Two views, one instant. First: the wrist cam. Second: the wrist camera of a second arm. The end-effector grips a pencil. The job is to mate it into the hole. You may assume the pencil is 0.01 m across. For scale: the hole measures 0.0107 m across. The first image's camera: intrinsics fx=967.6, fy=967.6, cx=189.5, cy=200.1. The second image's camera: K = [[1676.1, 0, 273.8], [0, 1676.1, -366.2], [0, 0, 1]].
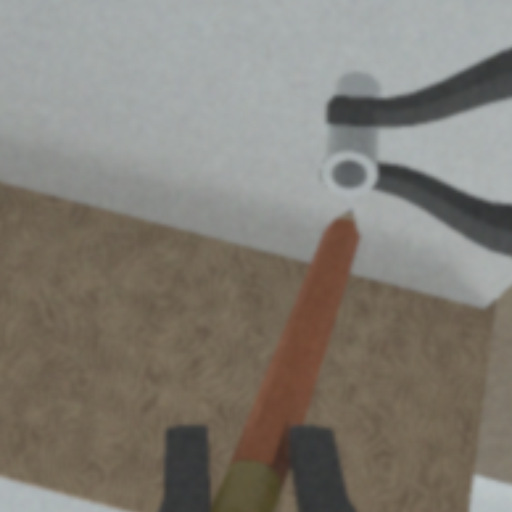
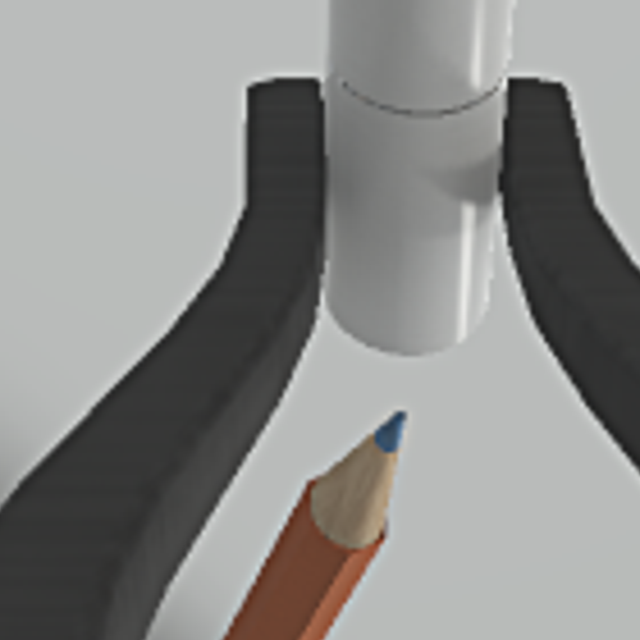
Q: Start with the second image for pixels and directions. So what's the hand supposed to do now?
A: Tilt the pencil's rear end 17° right and 4° to the near side, pivoting on its leading end. Shift the pencil 1.5 mm to the far side. Then guide it straight in.
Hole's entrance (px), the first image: [349, 174]
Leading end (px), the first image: [350, 210]
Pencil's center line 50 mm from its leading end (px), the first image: [325, 282]
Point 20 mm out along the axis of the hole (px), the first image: [344, 215]
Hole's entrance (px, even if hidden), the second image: [405, 285]
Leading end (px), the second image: [401, 415]
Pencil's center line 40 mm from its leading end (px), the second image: [290, 607]
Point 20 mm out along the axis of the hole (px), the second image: [398, 420]
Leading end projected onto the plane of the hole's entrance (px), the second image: [407, 298]
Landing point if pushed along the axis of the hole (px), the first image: [354, 175]
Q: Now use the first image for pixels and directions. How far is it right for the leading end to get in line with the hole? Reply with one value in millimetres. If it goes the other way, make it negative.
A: -1.5
